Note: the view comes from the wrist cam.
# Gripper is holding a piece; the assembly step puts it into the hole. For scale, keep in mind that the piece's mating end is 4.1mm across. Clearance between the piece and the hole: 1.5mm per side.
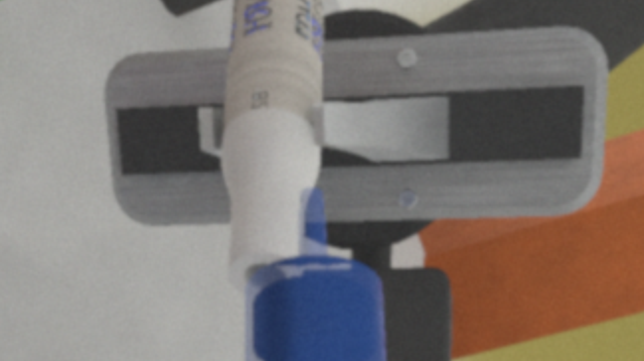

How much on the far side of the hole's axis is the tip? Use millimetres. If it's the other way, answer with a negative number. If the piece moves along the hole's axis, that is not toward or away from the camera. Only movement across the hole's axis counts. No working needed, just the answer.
-22.5

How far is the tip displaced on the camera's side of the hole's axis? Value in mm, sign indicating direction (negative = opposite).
22.5

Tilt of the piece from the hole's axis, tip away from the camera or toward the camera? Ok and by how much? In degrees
6 deg toward

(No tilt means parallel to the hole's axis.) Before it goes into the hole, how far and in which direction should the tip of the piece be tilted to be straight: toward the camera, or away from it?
6° away from the camera

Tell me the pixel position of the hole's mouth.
(264, 276)

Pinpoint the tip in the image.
(311, 194)

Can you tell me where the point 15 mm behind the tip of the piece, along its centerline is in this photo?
(313, 286)

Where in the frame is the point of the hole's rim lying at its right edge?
(286, 277)

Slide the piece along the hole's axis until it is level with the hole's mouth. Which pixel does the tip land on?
(311, 181)

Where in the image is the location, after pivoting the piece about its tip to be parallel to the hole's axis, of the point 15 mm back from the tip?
(309, 280)
